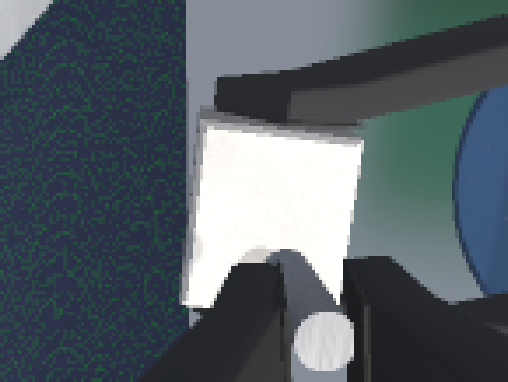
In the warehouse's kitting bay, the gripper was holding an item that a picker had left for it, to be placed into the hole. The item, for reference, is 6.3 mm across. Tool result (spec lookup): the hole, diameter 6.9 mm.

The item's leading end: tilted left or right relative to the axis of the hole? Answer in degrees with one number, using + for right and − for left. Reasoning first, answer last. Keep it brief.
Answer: Leading end at (285, 273)
20 mm back along its center line: (310, 315)
If it were straight, that would be at (300, 316)
The difference has a component of 9.9 px right
At about 9.19 px/mm, that's 9.9 / 9.19 = 1.1 mm
Its back end leans asin(1.1 / 20) = 3° that way, so its leading end points left
Answer: -3
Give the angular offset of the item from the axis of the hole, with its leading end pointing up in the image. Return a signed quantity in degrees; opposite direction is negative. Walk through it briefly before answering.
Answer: Leading end at (285, 273)
20 mm back along its center line: (310, 315)
If it were straight, that would be at (300, 316)
The difference has a component of 0.2 px up in the image
At about 8.9 px/mm, that's 0.2 / 8.9 = 0.0 mm
Its back end leans asin(0.0 / 20) = 0° that way
Answer: 0
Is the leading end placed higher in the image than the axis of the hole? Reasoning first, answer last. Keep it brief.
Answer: Leading end at (285, 273), hole at (259, 269)
Gap along the axis ≈ 26.6 mm
Pushed straight in, it lands at (271, 232)
Its miss has a component of 36.9 px up in the image
Scale that way ≈ 6.55 px/mm
Offset = 36.9 / 6.55 = 5.6 mm
Answer: Yes
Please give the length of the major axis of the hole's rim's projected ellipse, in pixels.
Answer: 46 px
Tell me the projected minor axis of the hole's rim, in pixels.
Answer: 44 px
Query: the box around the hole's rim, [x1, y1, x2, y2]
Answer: [237, 247, 282, 291]
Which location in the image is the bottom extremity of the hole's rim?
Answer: (259, 291)
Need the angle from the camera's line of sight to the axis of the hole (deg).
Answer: 14°
